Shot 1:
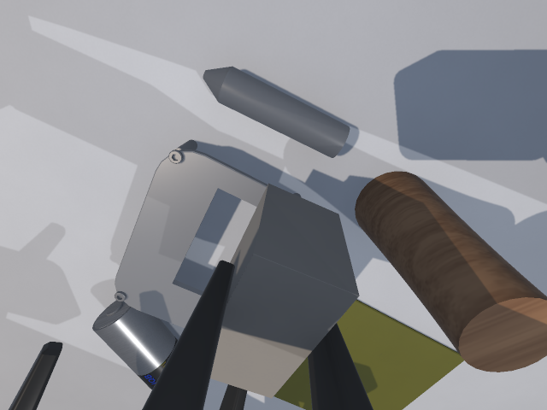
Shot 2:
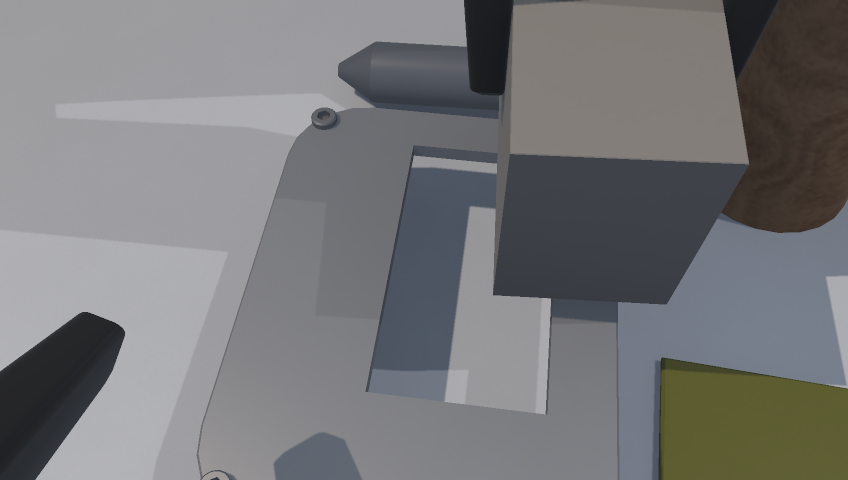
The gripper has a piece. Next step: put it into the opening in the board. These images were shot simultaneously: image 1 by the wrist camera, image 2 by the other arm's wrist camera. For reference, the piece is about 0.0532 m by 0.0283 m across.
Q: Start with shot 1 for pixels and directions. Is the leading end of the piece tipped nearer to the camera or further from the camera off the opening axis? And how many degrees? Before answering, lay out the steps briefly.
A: Leading end at [274, 251]
30 mm back along its center line: [267, 310]
If it were straight, that would be at [272, 304]
The difference has a component of 7.8 px further from the camera
At about 2.53 px/mm, that's 7.8 / 2.53 = 3.1 mm
Its tail end leans asin(3.1 / 30) = 6° that way, so its leading end points nearer to the camera
Final answer: Nearer, 6 degrees

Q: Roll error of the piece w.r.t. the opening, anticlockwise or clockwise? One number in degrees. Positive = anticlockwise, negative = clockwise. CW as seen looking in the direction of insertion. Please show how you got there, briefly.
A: Across its leading end, its midline runs from [241, 238] to [305, 263]
Matched to the opening, that would run from [242, 236] to [304, 265]
So it's rolled about 4° anticlockwise
Final answer: 4

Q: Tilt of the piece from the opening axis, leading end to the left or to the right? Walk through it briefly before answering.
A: Leading end at [274, 251]
30 mm back along its center line: [267, 310]
If it were straight, that would be at [272, 304]
The difference has a component of 3.5 px to the left
At about 3.22 px/mm, that's 3.5 / 3.22 = 1.1 mm
Its tail end leans asin(1.1 / 30) = 2° that way, so its leading end points to the right
Final answer: Right

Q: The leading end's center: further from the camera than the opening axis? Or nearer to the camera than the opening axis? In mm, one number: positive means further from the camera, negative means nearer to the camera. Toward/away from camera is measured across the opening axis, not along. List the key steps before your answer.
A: Shot 1: leading end at [274, 251], opening at [223, 253]
Shot 2: leading end at [575, 166], opening at [472, 263]
Let g be the gap along the axis, d the offset away from shot 1's camera, and s the offset to the right in shot 1
s ≈ 20.8 mm
In shot 1 it looks -6.4 mm out along the axis: 0.56 g + 0.82 d - 0.12 s = -6.4
In shot 2 it looks 18.9 mm out along the axis: 0.56 g - 0.8 d + 0.21 s = 18.9
Solving: g = 9.7 mm, d = -11.4 mm
Final answer: -11.4
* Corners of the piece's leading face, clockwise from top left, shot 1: [268, 183], [338, 213], [278, 304], [220, 282]
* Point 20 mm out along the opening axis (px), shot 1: [214, 281]
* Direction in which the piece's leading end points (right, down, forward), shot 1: [0.07, -0.48, 0.88]
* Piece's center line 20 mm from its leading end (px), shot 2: [593, 94]
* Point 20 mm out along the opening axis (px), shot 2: [478, 193]
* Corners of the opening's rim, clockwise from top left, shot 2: [413, 145], [559, 159], [547, 414], [365, 391]
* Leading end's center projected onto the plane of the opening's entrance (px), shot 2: [567, 199]
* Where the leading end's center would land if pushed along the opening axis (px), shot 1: [274, 239]
